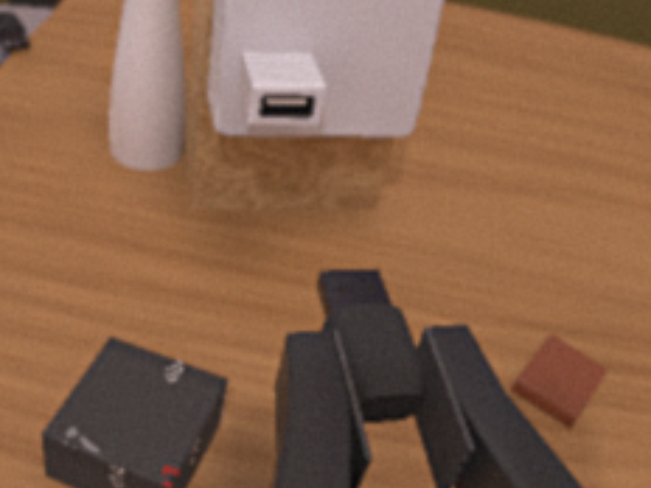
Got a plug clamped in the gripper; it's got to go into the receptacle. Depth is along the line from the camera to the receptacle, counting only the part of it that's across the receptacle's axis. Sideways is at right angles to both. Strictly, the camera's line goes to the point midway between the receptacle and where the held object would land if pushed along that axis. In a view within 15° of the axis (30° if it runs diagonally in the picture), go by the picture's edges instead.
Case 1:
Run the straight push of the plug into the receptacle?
Yes. It's lined up and straight, so slide it straight in.
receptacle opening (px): (287, 106)
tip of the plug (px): (347, 277)
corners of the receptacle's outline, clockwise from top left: (264, 97), (312, 98), (309, 114), (262, 114)
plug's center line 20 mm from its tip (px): (373, 355)
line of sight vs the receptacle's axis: 33.3°
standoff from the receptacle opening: 62.3 mm
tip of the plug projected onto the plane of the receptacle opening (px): (287, 106)
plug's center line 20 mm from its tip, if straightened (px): (372, 355)
